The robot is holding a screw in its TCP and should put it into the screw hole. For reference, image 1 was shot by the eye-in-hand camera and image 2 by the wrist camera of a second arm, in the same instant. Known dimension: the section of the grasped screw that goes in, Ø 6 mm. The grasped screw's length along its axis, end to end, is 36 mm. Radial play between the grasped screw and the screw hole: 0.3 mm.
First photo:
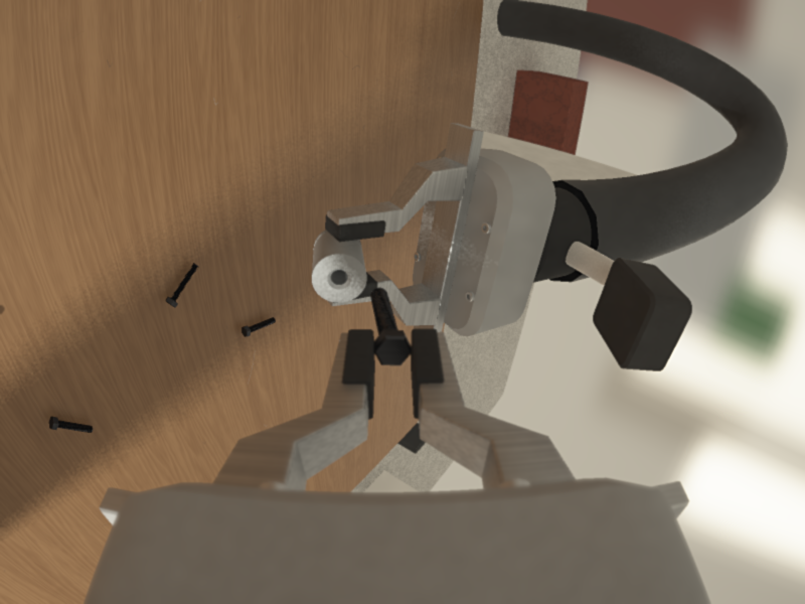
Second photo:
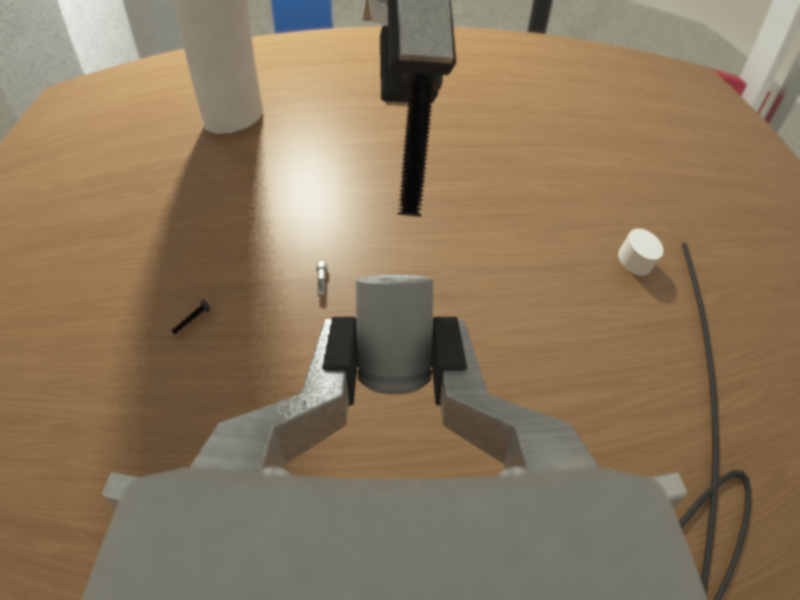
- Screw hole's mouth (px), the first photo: (339, 279)
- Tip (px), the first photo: (378, 295)
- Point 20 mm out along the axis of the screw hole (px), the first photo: (341, 307)
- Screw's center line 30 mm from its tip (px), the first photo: (390, 340)
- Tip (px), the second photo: (409, 215)
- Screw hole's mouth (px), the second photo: (394, 279)
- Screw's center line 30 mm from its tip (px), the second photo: (421, 92)
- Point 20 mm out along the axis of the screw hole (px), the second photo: (394, 203)
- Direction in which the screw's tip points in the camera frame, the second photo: [-0.09, 0.98, 0.15]
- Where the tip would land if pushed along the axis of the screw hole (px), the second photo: (409, 285)
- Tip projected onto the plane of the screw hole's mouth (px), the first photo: (374, 272)
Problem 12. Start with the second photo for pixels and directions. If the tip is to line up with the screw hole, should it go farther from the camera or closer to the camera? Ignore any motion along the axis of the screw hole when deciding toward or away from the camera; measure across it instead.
Farther
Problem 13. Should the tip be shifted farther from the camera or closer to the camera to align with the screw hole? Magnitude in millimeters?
Farther, 12.7 mm
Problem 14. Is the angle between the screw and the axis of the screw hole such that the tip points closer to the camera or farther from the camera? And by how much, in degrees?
Closer, 1 degree
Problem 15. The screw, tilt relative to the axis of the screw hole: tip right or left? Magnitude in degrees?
Left, 5 degrees
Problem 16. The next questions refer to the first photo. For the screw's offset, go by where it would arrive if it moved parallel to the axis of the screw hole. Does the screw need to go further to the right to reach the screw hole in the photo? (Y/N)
N
